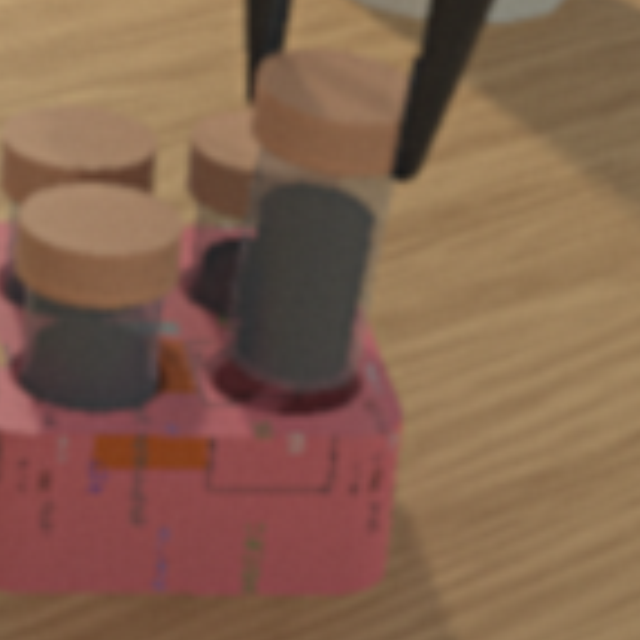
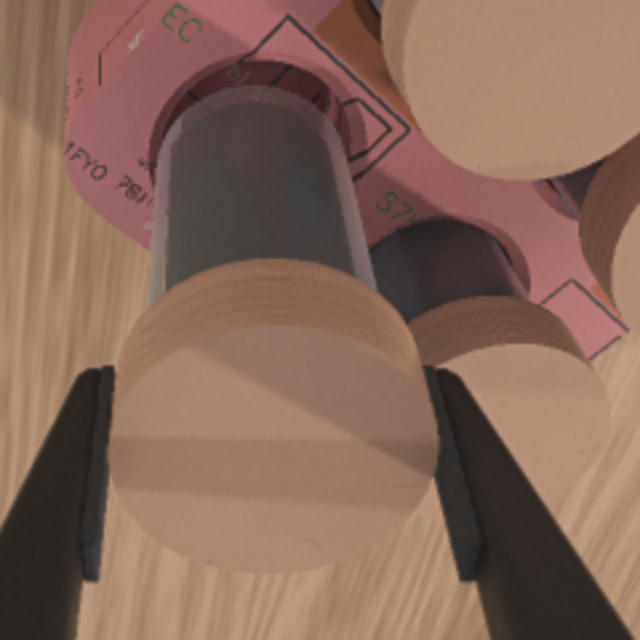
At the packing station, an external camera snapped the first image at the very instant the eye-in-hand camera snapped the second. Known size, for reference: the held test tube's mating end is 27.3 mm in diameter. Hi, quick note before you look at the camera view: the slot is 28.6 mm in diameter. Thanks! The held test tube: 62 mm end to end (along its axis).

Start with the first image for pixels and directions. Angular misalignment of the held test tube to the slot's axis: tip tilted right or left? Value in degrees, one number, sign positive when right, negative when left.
-4

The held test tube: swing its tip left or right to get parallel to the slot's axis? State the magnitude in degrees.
4° right

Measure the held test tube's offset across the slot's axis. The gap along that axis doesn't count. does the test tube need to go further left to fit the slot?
yes

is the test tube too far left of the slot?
no

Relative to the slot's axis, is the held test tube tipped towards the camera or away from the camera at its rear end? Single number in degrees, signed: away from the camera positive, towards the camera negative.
-3

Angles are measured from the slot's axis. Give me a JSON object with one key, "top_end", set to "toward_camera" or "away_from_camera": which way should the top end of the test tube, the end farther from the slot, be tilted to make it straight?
{"top_end": "away_from_camera"}

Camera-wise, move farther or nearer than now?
Farther
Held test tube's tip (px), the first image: (290, 358)
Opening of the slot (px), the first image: (282, 377)
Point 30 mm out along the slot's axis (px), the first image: (296, 244)
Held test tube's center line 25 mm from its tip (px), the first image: (310, 251)
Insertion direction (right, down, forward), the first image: [-0.07, 0.94, 0.33]
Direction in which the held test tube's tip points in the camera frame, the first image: [-0.14, 0.92, 0.38]
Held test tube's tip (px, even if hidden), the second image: (251, 172)
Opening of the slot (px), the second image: (258, 157)
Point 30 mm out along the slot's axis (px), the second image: (287, 263)
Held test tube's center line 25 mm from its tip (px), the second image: (258, 263)
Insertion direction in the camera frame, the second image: [-0.09, -0.58, 0.81]
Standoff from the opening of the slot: 5 mm
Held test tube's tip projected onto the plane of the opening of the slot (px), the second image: (247, 157)
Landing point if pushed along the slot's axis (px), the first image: (288, 380)

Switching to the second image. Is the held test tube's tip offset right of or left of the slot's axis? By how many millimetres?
1 mm left
